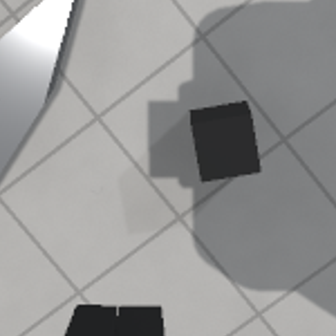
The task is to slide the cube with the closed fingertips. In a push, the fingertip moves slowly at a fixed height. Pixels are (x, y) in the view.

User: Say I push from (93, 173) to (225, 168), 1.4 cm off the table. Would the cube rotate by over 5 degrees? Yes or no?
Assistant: Yes
